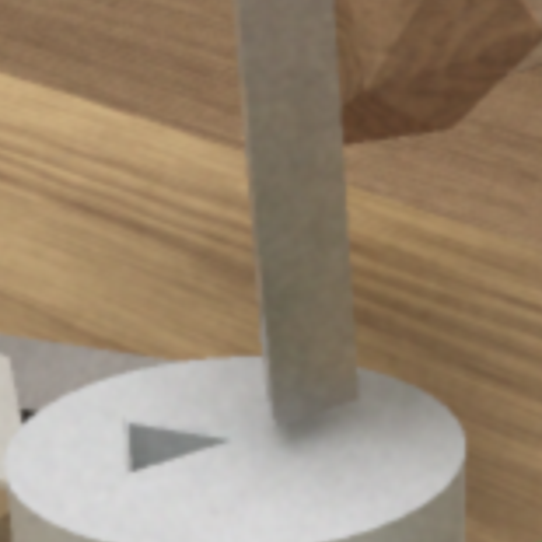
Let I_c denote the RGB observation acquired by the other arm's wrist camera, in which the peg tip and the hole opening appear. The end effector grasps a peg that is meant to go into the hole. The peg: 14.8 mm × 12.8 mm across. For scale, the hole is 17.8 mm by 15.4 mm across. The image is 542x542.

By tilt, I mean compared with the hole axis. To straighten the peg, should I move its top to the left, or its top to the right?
Top to the right
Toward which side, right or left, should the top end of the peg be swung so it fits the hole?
right
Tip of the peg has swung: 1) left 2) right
2
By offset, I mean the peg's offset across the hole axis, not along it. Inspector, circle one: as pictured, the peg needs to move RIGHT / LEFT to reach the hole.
Left
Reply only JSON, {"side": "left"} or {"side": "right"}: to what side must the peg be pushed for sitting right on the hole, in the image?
{"side": "left"}
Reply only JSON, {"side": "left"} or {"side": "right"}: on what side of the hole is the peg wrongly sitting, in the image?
{"side": "right"}
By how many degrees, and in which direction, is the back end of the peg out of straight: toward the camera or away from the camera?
2°, away from the camera
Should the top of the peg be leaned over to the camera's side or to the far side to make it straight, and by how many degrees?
To the camera's side, 2 degrees.
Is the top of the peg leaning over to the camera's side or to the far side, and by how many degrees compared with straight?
To the far side, 2 degrees.
